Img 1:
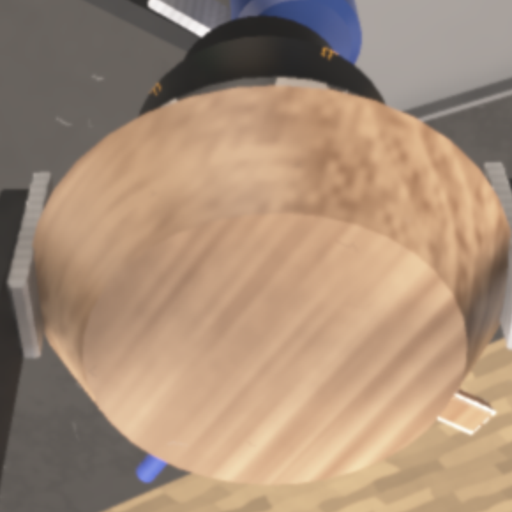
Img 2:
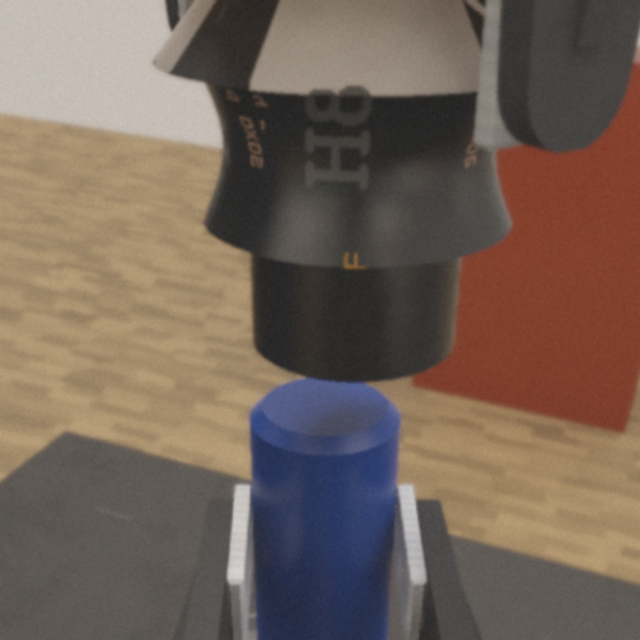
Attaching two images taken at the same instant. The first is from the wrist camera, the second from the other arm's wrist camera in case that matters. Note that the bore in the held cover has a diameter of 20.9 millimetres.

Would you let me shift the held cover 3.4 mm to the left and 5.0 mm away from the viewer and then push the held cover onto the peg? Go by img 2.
Yes. It's already straight, so go ahead.
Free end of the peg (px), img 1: (297, 47)
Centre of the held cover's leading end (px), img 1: (260, 88)
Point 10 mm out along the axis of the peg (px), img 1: (300, 81)
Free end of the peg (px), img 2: (325, 404)
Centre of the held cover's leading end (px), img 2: (352, 339)
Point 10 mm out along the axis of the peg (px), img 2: (325, 335)
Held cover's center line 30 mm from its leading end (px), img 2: (360, 79)
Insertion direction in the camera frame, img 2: [0.00, 0.86, 0.51]
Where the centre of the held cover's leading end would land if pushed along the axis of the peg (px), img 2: (350, 423)
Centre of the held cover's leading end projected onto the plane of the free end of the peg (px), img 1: (258, 48)
